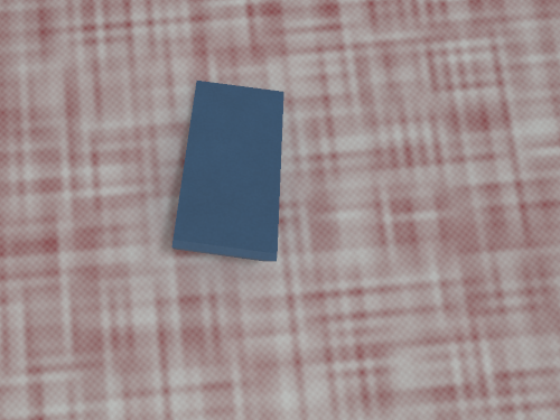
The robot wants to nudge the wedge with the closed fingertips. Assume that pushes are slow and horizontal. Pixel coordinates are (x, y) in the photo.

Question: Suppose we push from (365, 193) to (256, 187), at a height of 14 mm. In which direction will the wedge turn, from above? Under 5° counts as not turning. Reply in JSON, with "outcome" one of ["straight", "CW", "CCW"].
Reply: {"outcome": "straight"}
